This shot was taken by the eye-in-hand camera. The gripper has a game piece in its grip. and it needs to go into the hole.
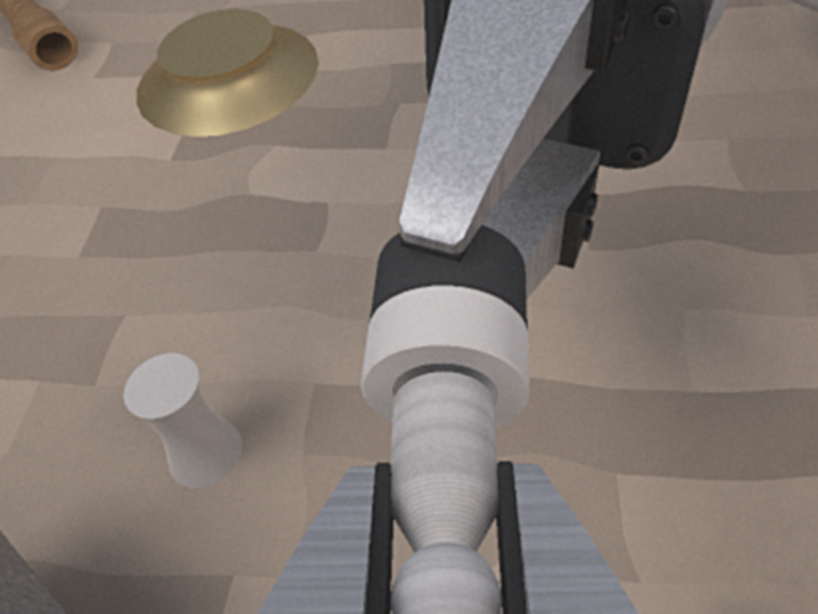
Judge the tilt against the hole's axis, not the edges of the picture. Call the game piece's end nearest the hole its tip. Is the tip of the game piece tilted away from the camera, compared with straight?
Yes
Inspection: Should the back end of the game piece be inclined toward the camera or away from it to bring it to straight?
The back end should be inclined 8° away from the camera.
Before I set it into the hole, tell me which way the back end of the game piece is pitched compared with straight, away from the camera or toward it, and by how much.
Toward the camera by 8°
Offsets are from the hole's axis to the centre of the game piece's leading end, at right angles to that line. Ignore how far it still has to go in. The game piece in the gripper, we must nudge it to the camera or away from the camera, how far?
Away from the camera, 4.9 mm.
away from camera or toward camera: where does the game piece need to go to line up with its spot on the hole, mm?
away from camera, 4.9 mm
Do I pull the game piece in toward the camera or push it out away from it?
Push it out away from the camera, 4.9 mm.
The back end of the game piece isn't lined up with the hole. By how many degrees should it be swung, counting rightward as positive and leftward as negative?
-3°
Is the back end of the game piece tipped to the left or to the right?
right
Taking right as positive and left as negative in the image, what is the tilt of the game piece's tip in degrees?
-3°
